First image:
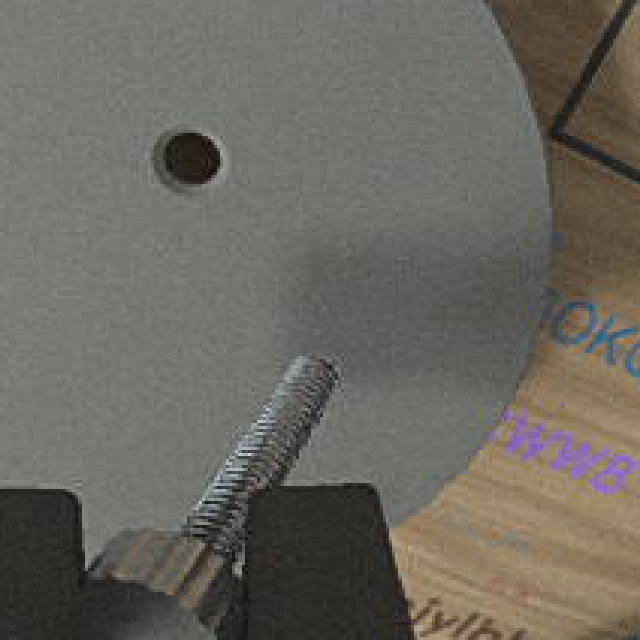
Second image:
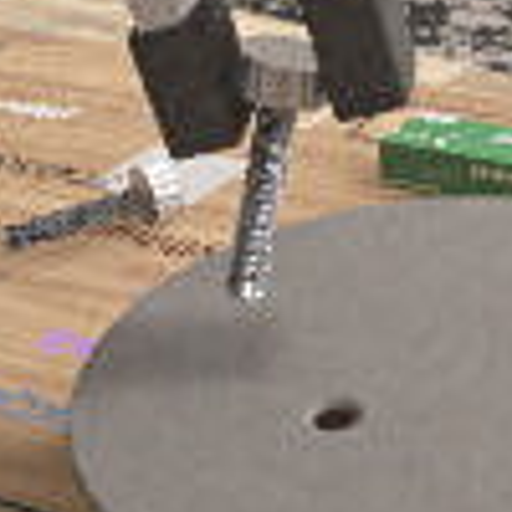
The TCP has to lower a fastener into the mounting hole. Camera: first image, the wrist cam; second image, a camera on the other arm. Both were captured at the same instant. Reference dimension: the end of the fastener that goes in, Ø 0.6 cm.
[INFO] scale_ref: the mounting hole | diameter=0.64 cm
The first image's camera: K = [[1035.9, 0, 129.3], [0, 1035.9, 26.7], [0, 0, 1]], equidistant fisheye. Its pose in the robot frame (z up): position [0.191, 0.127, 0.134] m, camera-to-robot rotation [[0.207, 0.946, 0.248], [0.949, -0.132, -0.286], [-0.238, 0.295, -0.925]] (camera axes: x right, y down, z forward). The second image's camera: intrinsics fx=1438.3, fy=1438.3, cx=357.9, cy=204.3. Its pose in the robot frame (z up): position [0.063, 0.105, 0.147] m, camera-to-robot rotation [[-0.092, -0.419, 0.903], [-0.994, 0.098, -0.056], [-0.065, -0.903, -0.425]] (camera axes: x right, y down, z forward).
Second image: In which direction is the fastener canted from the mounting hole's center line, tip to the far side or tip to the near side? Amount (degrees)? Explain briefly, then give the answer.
If it were straight, the fastener would be seen about 62° from end-on
It's seen about 61° from end-on
Its back end leans 62 - 61 = 1° to the near side, so its tip points to the far side
So: 1 deg to the far side
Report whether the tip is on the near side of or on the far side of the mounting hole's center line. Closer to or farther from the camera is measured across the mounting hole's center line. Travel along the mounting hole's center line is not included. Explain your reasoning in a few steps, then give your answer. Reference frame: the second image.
The second image: tip at (243, 290), mounting hole at (333, 414)
The first image: tip at (317, 375), mounting hole at (190, 162)
Let g be the gap along the axis, d the offset away from the second image's camera, and s the offset to the right in the second image
s ≈ -11.2 mm
In the second image it looks 19.5 mm out along the axis: 0.84 g + 0.55 d + 0.02 s = 19.5
In the first image it looks 21.5 mm across the axis (right is positive): 0.55 d - 0.84 s = 21.5
Solving: g = 9.1 mm, d = 22.0 mm
So: far side
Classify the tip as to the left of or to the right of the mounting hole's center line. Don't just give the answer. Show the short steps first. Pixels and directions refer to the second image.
Tip at (243, 290), mounting hole at (333, 414)
Gap along the axis ≈ 8.9 mm
Pushed straight in, it lands at (249, 341)
Its miss has a component of 76.9 px left
Scale that way ≈ 6.86 px/mm
Offset = 76.9 / 6.86 = 11.2 mm
So: left
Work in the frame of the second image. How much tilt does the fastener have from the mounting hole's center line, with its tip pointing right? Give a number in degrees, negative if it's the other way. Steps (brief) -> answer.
Tip at (243, 290)
30 mm back along its center line: (277, 108)
If it were straight, that would be at (222, 104)
The difference has a component of 54.6 px right
At about 7.09 px/mm, that's 54.6 / 7.09 = 7.7 mm
Its back end leans asin(7.7 / 30) = 15° that way, so its tip points left
So: -15
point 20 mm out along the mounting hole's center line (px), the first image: (148, 254)
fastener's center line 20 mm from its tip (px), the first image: (241, 496)
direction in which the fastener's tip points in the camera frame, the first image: [0.48, -0.29, 0.83]
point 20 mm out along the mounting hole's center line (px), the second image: (323, 287)
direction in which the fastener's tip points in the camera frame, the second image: [-0.19, 0.89, 0.42]
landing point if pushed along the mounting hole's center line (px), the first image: (324, 329)
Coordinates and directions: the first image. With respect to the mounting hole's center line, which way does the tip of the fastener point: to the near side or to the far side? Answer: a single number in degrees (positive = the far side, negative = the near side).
-4
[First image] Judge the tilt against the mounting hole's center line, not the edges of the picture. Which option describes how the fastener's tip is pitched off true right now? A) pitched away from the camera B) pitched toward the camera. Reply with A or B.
B
